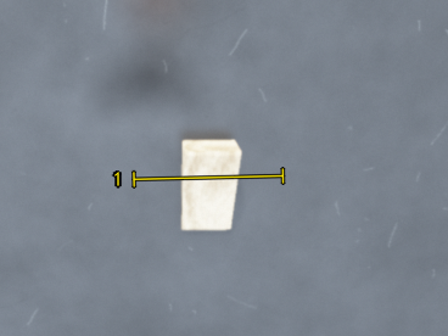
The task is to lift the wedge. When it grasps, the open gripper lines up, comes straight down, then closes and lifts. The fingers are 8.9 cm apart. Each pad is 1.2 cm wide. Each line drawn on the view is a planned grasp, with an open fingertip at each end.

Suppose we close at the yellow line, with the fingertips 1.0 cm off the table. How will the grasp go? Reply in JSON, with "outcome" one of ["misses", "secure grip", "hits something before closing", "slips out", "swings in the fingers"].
{"outcome": "secure grip"}
